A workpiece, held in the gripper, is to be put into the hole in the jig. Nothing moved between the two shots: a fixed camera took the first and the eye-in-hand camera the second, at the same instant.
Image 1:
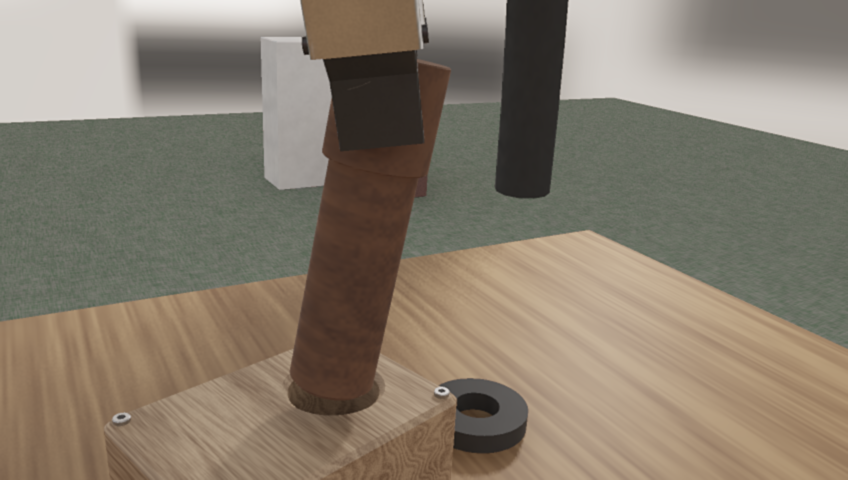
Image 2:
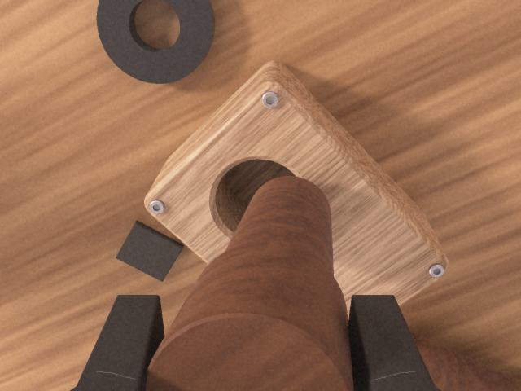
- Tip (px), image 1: [330, 381]
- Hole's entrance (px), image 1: [333, 386]
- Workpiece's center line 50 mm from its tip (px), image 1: [358, 243]
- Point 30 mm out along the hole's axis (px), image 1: [334, 310]
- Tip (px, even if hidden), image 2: [289, 215]
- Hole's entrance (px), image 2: [259, 203]
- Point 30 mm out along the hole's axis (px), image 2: [254, 244]
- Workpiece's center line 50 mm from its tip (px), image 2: [277, 269]
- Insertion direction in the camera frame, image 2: [0.06, -0.41, 0.91]
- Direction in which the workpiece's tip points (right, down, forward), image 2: [0.12, -0.24, 0.96]
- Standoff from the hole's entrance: 8.7 mm
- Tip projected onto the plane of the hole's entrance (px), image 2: [289, 204]
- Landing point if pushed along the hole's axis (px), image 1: [330, 402]

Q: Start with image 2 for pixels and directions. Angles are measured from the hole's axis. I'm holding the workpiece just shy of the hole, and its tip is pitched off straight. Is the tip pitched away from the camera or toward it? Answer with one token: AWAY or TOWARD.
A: AWAY

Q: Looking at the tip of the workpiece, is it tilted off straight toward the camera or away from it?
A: Away

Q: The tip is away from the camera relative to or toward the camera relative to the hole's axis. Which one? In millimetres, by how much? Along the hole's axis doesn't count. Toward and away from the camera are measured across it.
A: Toward, 0.5 mm

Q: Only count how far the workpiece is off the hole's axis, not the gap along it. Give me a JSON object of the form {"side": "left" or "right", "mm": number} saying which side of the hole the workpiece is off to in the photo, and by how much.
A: {"side": "right", "mm": 10.9}

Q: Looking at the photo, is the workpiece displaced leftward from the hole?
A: No

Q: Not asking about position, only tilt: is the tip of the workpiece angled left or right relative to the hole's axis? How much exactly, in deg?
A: Right, 4°

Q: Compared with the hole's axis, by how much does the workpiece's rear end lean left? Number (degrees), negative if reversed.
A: 4
